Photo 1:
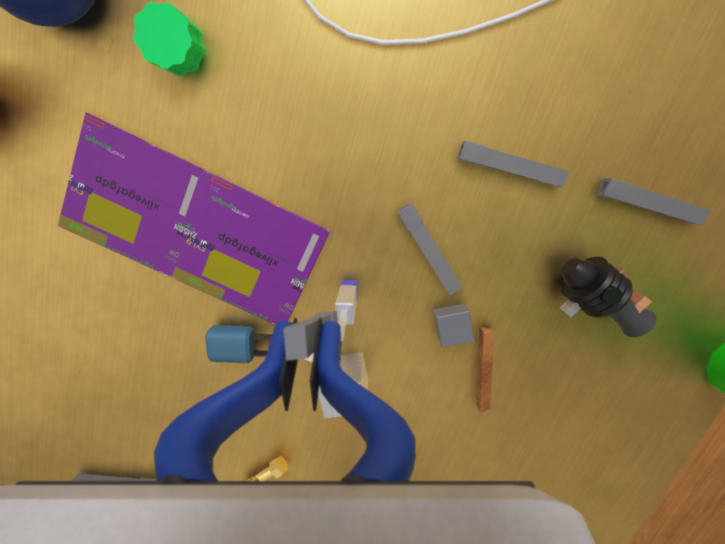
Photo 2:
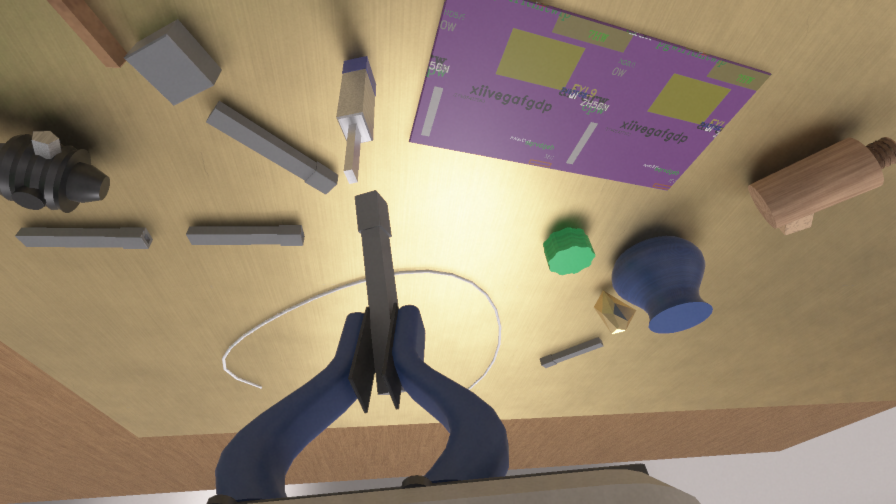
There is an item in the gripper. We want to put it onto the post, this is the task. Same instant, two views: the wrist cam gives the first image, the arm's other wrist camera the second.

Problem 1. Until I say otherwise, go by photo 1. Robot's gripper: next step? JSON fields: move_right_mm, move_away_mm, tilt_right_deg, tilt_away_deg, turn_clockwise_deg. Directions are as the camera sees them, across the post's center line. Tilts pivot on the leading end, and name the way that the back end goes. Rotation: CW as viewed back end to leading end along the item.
{"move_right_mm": 6.4, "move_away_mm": 7.1, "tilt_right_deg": 6, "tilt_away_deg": 17, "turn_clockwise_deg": 7}
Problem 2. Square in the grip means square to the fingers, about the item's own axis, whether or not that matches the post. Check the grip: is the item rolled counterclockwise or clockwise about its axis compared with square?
counterclockwise
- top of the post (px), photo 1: [339, 335]
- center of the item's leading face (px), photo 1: [329, 322]
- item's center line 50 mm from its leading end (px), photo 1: [305, 336]
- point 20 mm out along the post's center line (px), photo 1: [335, 356]
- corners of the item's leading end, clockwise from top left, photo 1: [320, 311], [336, 310], [338, 333], [321, 334]
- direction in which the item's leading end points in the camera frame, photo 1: [0.07, 0.04, 1.00]
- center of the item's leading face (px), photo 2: [371, 199]
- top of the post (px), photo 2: [350, 176]
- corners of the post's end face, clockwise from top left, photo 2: [343, 171], [352, 169], [357, 182], [349, 183]
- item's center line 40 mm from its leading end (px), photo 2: [384, 312]
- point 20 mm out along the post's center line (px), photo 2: [346, 219]
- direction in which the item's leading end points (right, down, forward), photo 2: [-0.17, -0.92, 0.36]
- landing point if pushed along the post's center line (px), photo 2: [371, 192]
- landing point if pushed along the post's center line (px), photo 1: [330, 319]
